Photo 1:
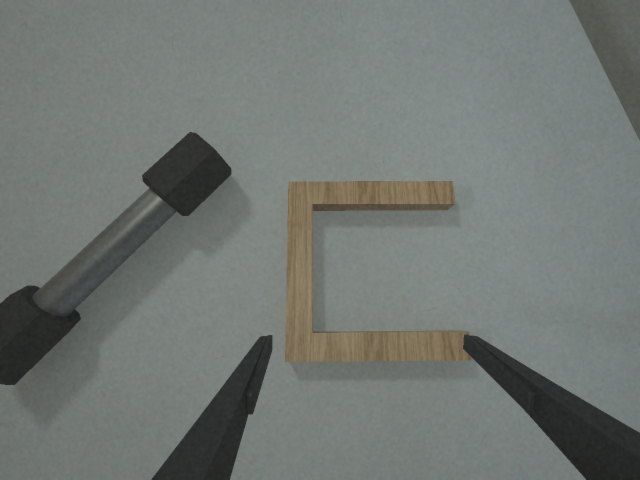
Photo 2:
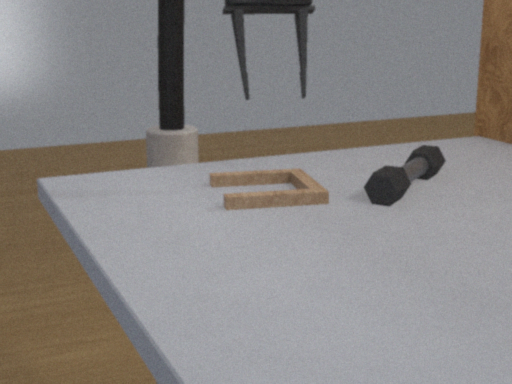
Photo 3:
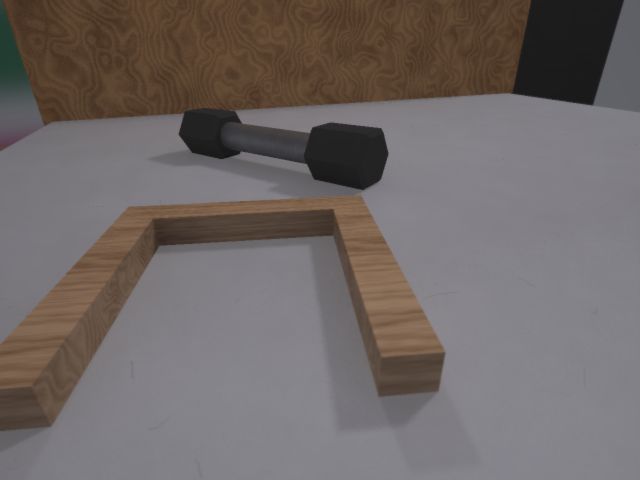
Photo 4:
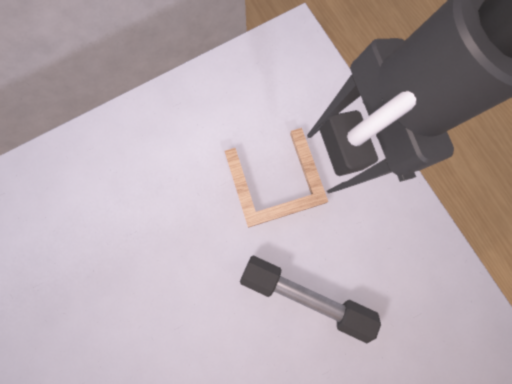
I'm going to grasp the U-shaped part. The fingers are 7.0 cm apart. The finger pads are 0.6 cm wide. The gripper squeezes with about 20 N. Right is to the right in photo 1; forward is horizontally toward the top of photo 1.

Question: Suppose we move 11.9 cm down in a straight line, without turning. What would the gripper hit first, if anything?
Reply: The U-shaped part
